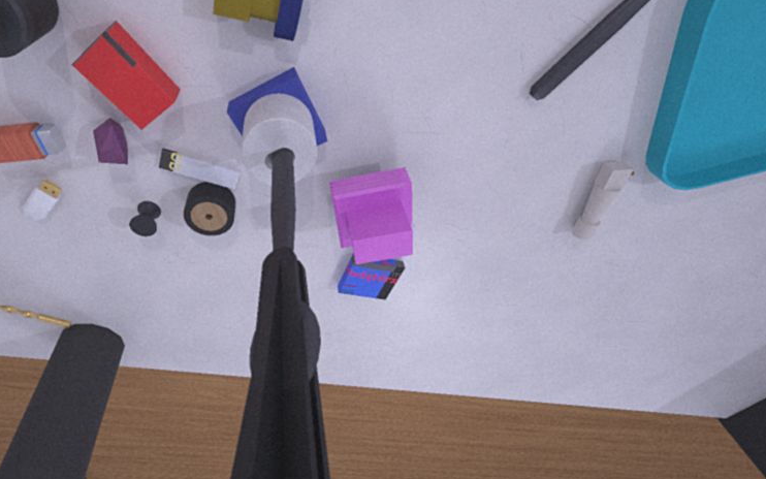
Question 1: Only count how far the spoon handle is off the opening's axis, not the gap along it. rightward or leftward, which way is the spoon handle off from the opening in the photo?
rightward
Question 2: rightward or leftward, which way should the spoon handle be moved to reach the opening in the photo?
leftward
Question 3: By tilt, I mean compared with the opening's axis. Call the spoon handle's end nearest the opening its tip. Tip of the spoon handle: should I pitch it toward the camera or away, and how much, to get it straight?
Toward, 2°
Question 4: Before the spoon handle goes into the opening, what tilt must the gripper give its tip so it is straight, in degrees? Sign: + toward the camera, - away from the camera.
+2°
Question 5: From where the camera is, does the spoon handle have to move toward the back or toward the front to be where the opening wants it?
back
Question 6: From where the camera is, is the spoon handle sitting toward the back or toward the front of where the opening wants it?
front
